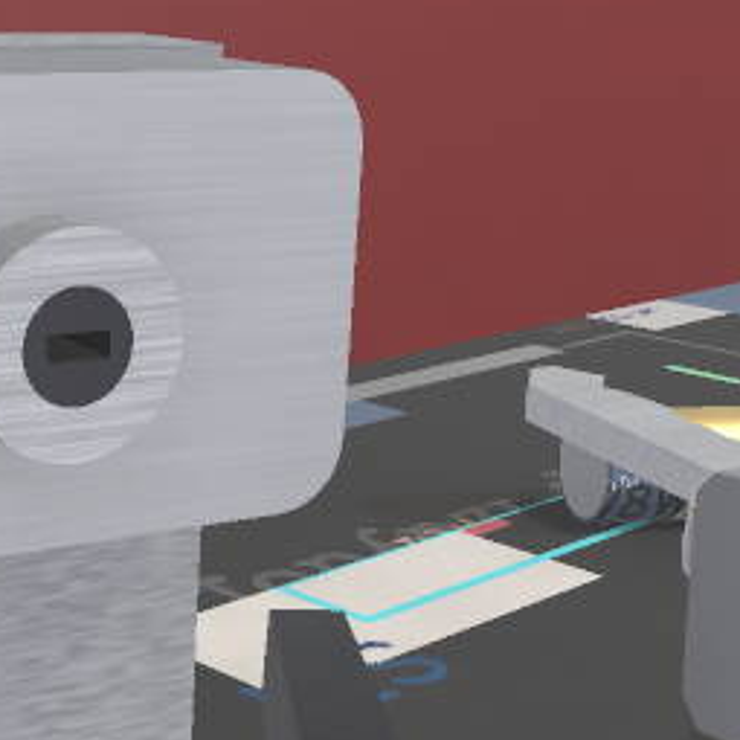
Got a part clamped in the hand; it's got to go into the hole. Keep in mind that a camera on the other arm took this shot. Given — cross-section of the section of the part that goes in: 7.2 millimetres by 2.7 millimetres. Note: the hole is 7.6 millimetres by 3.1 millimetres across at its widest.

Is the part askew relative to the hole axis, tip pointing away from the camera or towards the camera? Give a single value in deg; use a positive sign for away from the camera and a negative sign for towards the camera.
-2
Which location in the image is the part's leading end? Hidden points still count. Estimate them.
(538, 384)
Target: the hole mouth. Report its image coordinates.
(78, 347)
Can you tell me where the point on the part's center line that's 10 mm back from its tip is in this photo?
(636, 430)
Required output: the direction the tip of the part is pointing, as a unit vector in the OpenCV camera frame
[-0.46, -0.34, 0.82]
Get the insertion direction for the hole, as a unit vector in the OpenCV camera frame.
[-0.47, -0.25, 0.85]
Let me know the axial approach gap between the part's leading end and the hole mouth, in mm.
65.9
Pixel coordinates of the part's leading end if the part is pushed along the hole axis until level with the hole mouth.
(103, 240)
